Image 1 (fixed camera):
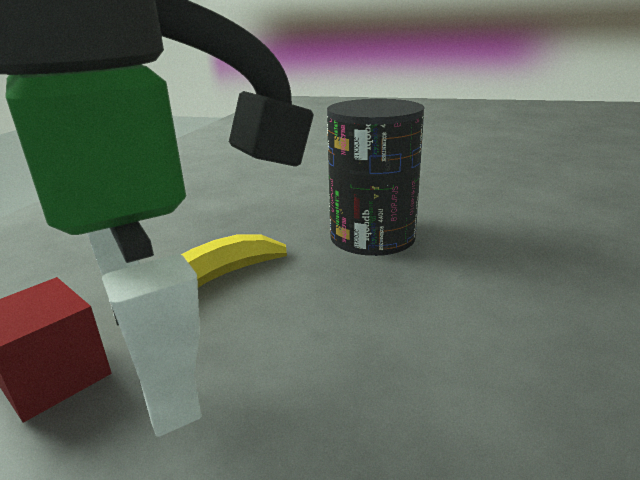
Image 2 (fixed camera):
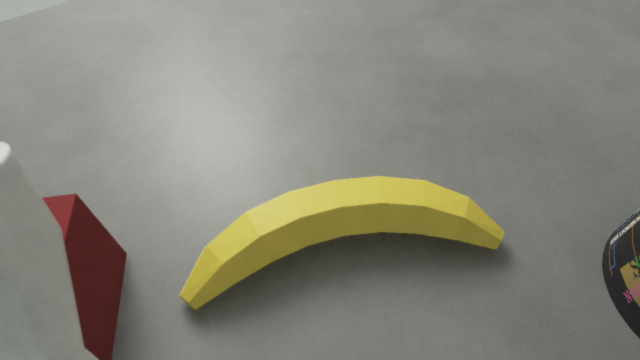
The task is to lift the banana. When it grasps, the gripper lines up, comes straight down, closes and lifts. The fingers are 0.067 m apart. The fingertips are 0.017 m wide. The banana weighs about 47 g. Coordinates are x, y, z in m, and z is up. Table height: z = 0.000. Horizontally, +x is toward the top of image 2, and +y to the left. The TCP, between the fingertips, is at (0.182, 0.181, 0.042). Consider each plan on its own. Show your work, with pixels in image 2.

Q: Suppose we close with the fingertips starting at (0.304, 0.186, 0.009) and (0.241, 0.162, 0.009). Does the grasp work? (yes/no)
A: Open fingertips: (155, 202) and (183, 348)
Their height above the table: 0.009 m
Way in: clear.
The fingers overlap it by 0.003 m from their tips.
They meet a corner or a slope.
That's too steep for friction to hold.
Answer: no

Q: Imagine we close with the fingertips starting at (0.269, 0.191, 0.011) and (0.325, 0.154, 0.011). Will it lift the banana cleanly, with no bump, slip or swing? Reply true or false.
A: Open fingertips: (121, 274) and (234, 163)
Their height above the table: 0.011 m
Way in: a finger hits the cube at (59, 221).
Answer: false

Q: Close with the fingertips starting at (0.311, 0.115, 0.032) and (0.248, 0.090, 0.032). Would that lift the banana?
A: Open fingertips: (316, 156) and (392, 306)
Their height above the table: 0.032 m
Way in: clear.
Between the pads: nothing. They close 0.009 m short of it.
Answer: No.
